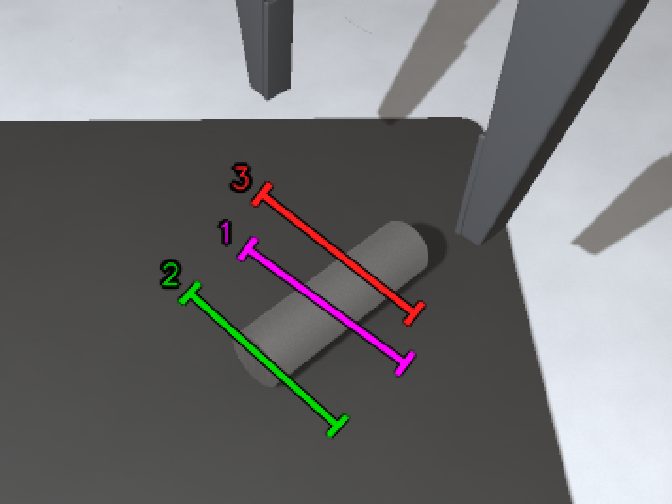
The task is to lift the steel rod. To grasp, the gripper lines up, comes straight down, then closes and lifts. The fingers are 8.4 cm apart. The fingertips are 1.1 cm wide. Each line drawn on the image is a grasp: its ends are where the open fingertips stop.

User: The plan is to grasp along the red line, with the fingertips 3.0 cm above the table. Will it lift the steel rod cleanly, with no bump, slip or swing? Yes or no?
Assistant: No
